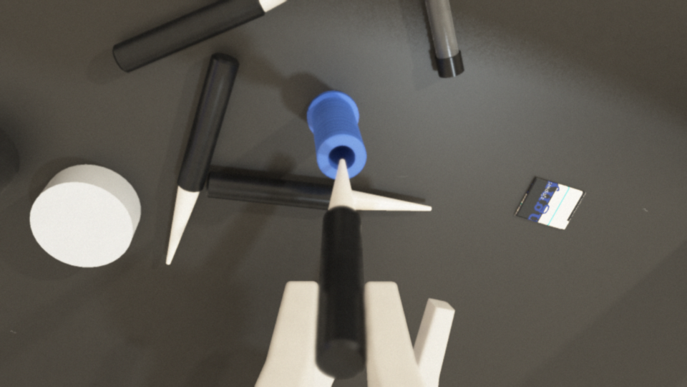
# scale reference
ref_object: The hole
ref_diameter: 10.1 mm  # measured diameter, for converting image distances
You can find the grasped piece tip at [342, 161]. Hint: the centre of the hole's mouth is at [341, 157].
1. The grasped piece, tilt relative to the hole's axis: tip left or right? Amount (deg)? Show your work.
Tip at [342, 161]
50 mm back along its center line: [341, 234]
If it were straight, that would be at [357, 232]
The difference has a component of 15.8 px left
At about 3.41 px/mm, that's 15.8 / 3.41 = 4.6 mm
Its tail end leans asin(4.6 / 50) = 5° that way, so its tip points right
So: right, 5°
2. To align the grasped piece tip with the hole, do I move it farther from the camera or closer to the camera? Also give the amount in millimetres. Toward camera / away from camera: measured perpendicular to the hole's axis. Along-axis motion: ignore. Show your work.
Tip at [342, 161], hole at [341, 157]
Gap along the axis ≈ 3.0 mm
Pushed straight in, it lands at [341, 158]
Its miss has a component of 0.1 px farther from the camera
Scale that way ≈ 2.47 px/mm
Offset = 0.1 / 2.47 = 0.0 mm
So: 0.0 mm
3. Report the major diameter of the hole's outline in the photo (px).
27 px
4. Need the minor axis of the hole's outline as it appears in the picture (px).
25 px
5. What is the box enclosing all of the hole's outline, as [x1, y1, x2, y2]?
[328, 145, 355, 170]
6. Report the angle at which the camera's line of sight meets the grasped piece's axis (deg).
25°
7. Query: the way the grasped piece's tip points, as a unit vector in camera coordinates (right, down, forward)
[0.00, -0.47, 0.88]
